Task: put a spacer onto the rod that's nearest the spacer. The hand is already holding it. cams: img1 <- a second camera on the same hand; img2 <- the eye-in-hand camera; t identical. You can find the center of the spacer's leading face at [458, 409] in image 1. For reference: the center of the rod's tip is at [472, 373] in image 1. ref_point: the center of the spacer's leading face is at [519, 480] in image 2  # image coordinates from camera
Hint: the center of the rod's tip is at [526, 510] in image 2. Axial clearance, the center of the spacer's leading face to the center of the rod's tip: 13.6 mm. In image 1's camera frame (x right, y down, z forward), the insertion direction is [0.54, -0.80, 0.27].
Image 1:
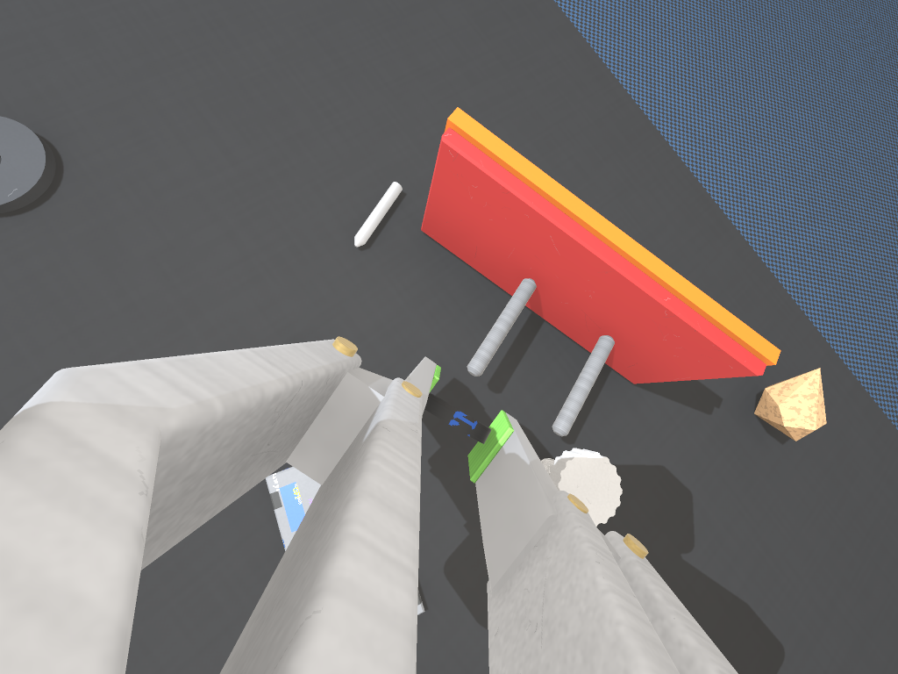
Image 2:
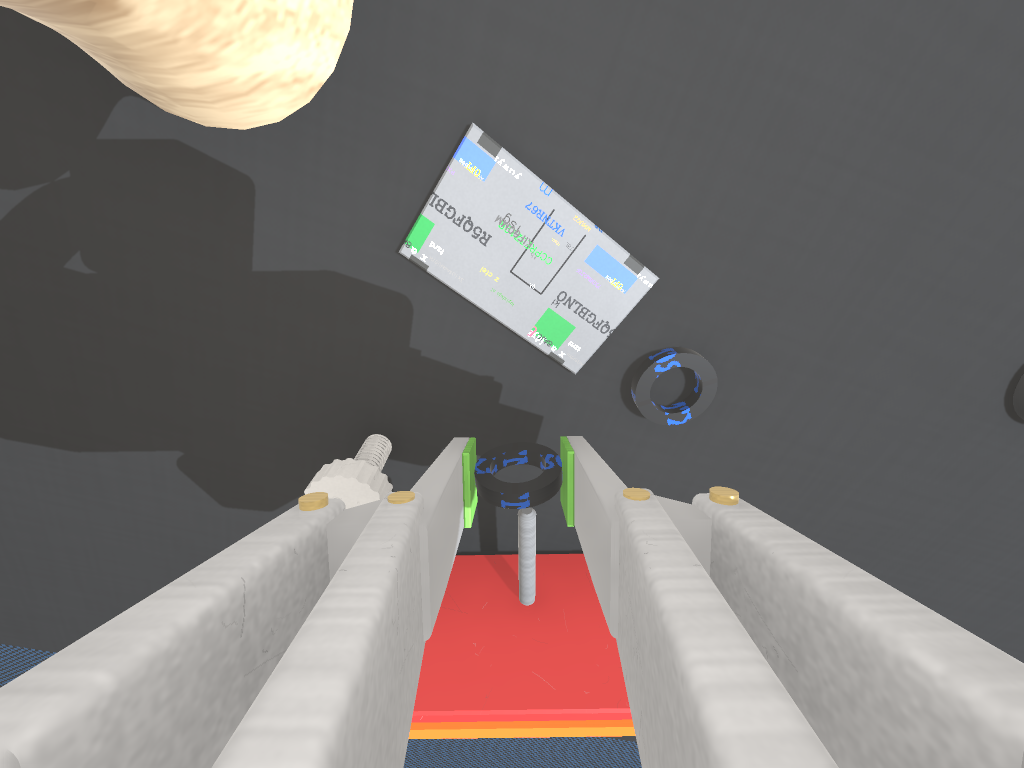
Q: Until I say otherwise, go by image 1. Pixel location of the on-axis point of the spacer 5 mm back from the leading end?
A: [450, 422]

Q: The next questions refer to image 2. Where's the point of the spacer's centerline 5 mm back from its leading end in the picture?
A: [518, 466]

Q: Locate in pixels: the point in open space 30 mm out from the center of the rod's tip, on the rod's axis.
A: [526, 432]

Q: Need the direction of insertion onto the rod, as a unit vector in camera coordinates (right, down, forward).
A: [0.01, 0.90, 0.44]

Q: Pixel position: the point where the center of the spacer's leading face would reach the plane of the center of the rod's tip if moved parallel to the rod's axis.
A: [519, 513]

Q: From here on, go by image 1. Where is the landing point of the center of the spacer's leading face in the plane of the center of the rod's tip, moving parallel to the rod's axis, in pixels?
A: [478, 377]

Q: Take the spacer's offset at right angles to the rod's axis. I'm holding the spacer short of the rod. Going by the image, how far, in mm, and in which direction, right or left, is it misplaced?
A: 2.6 mm, right

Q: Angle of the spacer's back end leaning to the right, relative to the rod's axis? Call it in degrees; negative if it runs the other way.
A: 3

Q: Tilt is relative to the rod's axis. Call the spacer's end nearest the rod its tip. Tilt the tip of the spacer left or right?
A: Right

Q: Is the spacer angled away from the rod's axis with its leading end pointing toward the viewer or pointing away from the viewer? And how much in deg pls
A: 4 degrees toward

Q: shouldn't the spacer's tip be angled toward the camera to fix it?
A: no

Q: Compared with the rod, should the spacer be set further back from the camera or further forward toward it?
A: Further back

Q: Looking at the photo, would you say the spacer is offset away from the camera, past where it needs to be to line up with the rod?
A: No
